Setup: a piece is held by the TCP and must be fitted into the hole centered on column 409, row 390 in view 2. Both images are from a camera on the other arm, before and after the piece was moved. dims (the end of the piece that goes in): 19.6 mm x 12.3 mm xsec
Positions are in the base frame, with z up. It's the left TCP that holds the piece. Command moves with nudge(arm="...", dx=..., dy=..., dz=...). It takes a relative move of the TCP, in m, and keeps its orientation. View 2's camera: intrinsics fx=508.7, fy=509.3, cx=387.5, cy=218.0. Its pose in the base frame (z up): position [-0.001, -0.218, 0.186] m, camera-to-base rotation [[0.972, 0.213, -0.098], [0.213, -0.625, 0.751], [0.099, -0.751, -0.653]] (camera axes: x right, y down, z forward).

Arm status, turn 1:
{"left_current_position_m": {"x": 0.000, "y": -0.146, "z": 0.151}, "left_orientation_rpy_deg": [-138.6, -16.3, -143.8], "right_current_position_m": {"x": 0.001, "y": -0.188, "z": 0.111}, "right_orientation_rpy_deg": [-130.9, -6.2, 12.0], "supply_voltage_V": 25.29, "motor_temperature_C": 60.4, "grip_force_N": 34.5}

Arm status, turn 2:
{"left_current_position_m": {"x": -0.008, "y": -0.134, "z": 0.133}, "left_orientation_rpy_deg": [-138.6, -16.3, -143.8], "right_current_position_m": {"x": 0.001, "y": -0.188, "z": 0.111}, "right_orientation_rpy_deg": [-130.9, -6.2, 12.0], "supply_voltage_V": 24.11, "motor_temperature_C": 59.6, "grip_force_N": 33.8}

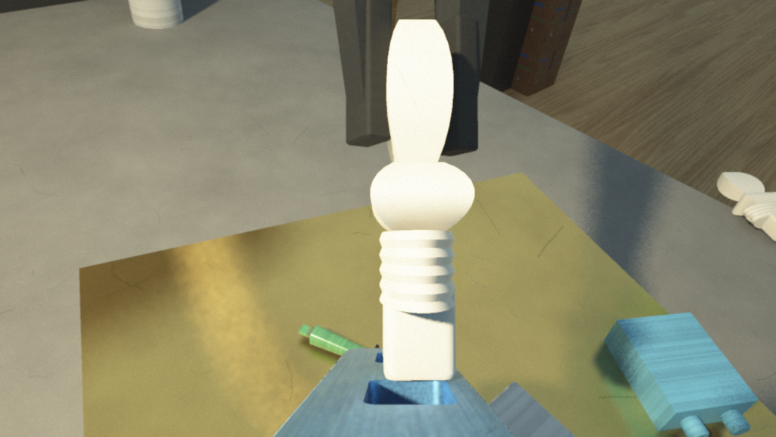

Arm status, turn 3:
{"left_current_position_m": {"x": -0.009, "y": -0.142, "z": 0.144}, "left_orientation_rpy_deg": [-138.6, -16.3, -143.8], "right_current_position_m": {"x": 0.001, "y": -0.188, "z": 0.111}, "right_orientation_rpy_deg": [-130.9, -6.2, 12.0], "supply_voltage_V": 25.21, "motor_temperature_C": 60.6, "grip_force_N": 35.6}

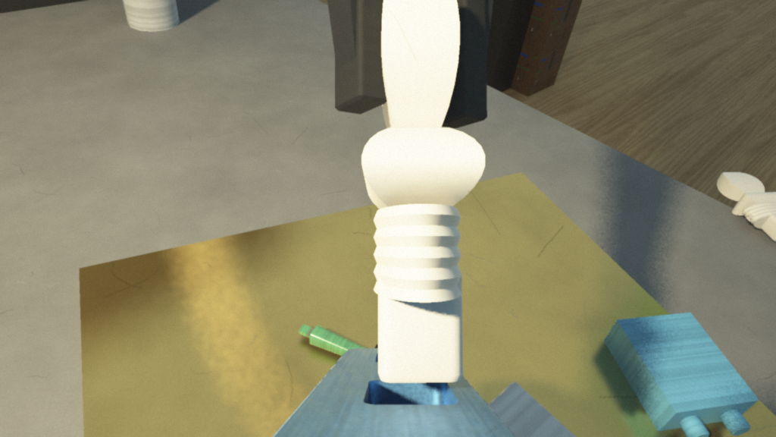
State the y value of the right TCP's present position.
-0.188
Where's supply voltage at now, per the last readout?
25.21 V
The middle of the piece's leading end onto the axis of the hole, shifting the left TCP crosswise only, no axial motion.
nudge(arm="left", dx=-0.001, dy=-0.003, dz=0.003)
